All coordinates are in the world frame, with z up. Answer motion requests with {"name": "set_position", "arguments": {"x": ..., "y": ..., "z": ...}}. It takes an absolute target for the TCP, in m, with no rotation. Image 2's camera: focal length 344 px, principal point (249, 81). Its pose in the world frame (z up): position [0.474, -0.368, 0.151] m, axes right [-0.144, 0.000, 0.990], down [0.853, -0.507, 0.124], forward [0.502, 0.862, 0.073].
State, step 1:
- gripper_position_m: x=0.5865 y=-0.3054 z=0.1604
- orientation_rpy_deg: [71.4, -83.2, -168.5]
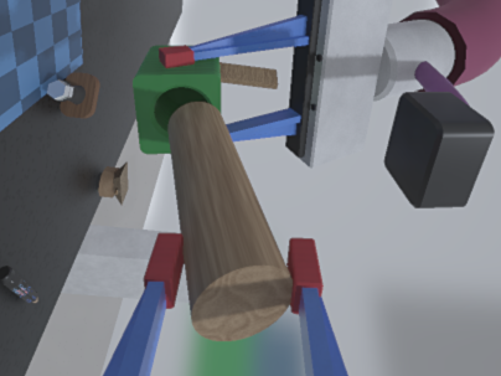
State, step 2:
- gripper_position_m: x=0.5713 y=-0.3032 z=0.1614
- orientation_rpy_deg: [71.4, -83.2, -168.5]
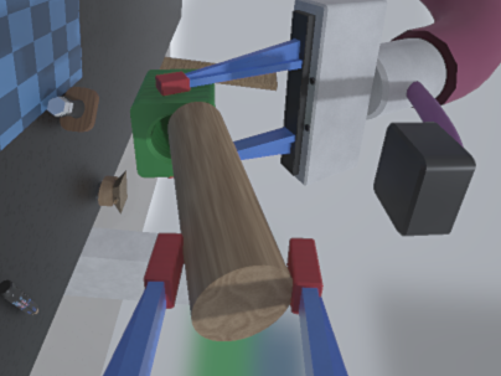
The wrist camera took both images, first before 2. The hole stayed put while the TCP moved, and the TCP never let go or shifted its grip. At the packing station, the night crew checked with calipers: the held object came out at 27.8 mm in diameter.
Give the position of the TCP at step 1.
x=0.5865 y=-0.3054 z=0.1604
